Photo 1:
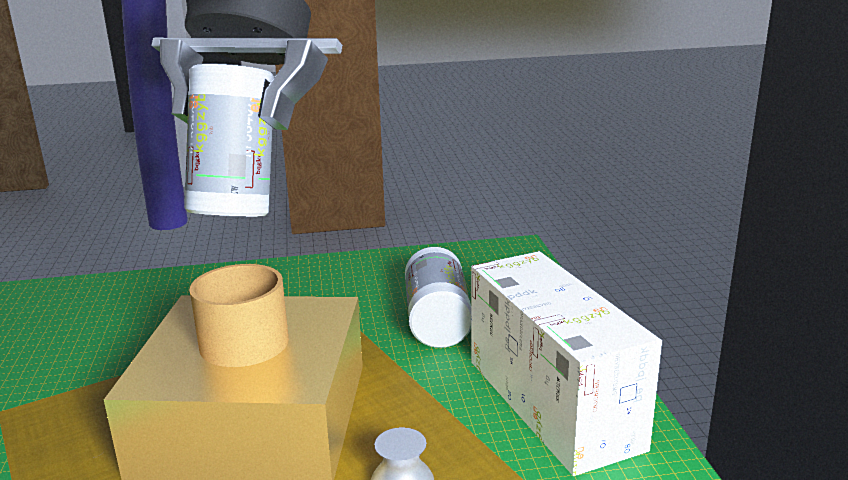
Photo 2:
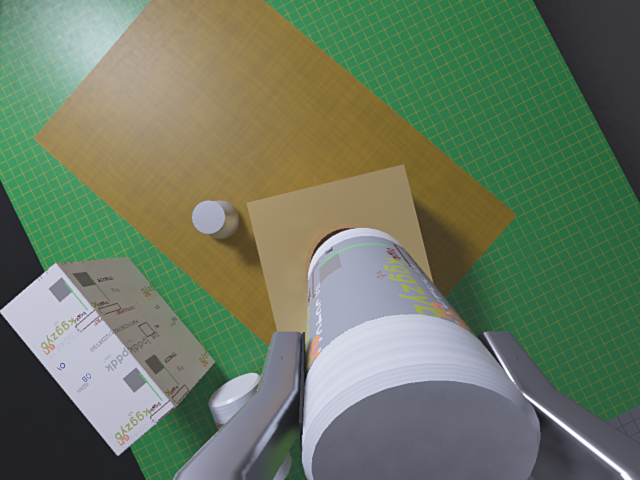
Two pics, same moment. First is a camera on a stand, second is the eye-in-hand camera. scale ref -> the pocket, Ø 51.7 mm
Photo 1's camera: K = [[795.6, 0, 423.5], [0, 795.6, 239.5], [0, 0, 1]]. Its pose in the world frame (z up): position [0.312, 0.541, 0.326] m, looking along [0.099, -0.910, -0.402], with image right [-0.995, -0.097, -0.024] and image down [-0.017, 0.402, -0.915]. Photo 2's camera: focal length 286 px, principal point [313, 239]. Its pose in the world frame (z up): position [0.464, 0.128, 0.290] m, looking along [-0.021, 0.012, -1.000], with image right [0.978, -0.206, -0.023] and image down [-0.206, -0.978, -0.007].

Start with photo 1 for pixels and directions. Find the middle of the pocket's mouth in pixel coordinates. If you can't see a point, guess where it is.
[236, 283]
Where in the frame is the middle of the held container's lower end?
[226, 213]
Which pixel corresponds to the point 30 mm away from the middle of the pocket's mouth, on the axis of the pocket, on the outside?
[230, 239]
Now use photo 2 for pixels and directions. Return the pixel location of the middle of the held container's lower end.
[359, 275]
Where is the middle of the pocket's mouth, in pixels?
[349, 267]
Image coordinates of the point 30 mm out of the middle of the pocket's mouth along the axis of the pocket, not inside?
[354, 272]
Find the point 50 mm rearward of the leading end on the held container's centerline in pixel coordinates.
[382, 345]
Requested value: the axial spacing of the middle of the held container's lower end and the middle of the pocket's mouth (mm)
47.7 mm
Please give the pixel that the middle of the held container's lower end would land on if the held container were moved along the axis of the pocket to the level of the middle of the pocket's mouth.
[349, 266]
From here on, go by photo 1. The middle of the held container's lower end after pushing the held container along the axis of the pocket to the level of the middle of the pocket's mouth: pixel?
[236, 283]
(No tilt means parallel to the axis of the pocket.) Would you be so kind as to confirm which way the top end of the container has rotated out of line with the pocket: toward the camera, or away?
Away
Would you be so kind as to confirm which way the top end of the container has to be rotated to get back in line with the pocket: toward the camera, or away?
Toward
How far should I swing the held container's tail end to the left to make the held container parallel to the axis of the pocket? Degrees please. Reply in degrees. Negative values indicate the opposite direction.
10
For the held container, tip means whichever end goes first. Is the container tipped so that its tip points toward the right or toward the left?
Its tip points toward the left.
